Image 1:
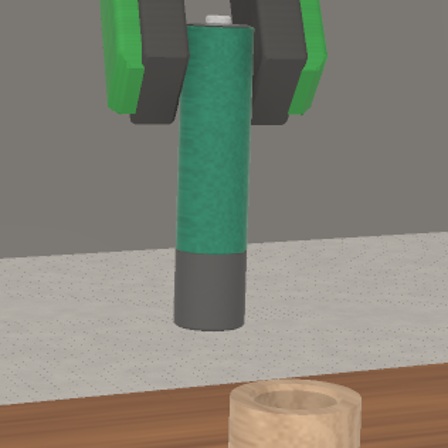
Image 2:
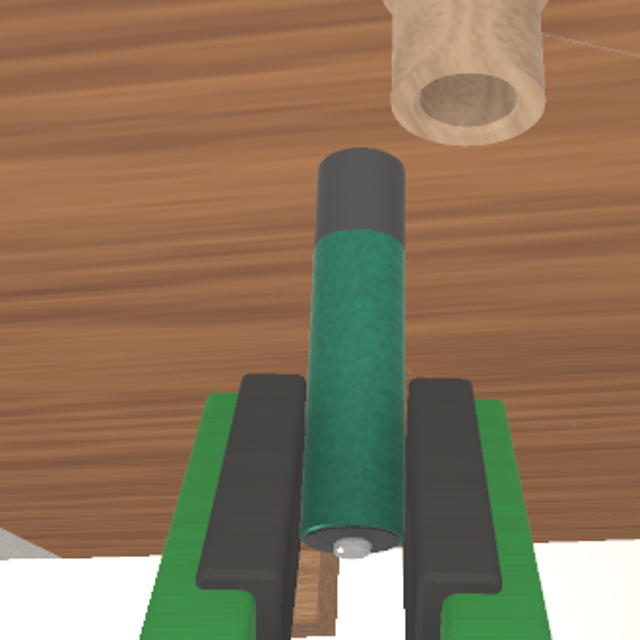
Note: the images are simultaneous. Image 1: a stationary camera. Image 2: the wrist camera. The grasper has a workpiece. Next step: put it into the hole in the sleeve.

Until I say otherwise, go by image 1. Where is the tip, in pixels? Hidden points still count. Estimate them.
(208, 325)
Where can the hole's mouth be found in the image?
(295, 396)
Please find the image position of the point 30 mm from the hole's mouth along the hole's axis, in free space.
(302, 197)
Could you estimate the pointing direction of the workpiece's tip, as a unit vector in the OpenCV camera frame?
[-0.04, 0.99, 0.11]
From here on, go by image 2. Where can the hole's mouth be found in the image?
(468, 105)
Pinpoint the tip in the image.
(361, 169)
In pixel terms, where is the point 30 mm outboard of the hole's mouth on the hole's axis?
(472, 324)
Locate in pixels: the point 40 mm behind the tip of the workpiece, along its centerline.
(353, 501)
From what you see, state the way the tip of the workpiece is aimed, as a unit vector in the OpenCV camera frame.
[-0.01, -0.83, 0.56]
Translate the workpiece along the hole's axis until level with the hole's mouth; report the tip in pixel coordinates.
(364, 95)
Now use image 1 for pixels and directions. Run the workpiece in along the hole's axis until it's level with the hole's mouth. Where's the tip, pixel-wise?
(207, 396)
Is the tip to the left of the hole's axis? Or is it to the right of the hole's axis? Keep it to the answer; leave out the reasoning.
Left
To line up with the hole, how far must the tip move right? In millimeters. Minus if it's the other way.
13
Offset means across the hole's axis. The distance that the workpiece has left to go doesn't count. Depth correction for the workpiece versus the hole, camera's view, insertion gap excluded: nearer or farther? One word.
farther
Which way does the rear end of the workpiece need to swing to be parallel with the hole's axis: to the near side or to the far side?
Near side
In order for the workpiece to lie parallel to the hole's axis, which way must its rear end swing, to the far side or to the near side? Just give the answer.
Near side
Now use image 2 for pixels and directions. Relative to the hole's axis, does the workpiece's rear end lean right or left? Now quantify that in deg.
Right, 1°
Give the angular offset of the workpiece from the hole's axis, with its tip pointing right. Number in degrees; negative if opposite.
-1
